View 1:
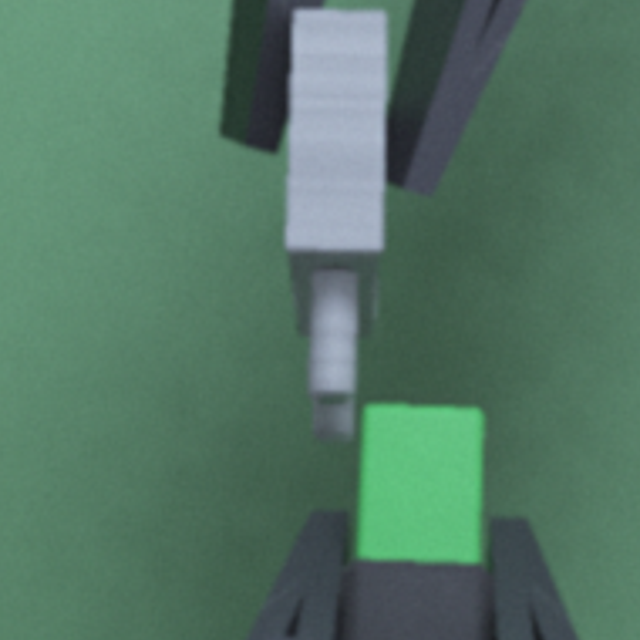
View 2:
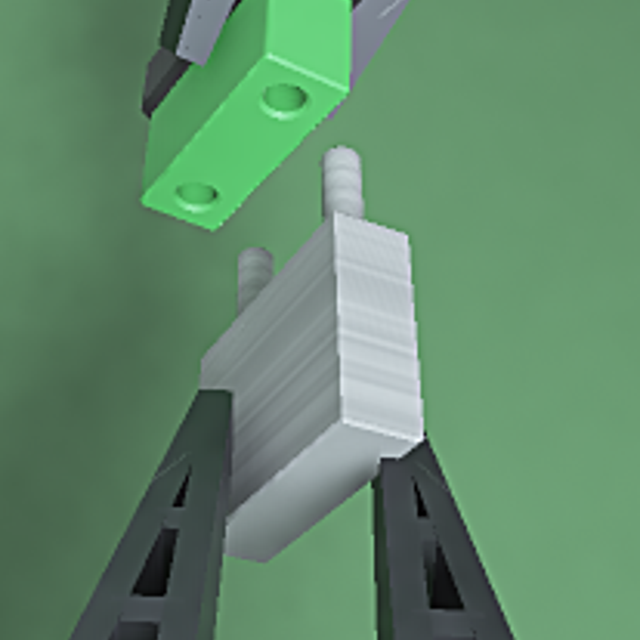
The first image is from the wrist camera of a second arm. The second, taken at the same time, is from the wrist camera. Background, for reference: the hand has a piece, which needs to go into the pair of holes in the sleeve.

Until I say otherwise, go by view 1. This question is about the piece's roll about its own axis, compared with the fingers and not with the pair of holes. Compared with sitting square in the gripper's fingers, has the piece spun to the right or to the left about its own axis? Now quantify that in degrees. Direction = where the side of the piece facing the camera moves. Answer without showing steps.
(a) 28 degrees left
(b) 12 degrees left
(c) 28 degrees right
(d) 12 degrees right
a
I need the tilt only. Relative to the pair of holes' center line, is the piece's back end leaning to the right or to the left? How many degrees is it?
1 degree left
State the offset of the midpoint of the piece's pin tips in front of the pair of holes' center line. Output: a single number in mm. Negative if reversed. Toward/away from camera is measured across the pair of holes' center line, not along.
-3
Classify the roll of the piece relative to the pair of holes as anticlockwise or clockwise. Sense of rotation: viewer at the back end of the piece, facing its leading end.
anticlockwise
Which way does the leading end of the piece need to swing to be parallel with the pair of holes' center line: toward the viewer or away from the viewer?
toward
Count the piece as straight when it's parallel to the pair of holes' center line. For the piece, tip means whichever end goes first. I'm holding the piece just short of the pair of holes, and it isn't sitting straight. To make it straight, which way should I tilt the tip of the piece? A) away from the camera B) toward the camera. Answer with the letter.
B
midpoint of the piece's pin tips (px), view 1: [332, 422]
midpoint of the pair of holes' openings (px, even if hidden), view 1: [421, 447]
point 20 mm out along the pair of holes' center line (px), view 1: [427, 275]
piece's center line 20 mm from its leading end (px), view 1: [336, 250]
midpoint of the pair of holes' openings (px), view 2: [238, 152]
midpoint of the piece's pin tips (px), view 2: [295, 208]
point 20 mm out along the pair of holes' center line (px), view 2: [227, 285]
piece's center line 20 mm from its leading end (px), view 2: [298, 339]
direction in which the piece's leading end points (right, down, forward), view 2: [0.00, -0.80, 0.60]
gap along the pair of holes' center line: 3 mm
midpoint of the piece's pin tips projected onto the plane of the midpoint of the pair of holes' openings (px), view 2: [296, 188]
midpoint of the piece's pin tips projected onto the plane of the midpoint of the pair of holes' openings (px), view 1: [330, 449]
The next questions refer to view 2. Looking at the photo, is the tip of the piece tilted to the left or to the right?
To the left.
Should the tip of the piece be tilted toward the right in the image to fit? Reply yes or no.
yes
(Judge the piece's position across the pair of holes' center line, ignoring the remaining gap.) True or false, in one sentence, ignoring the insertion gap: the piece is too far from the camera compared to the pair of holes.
True, it is too far from the camera.
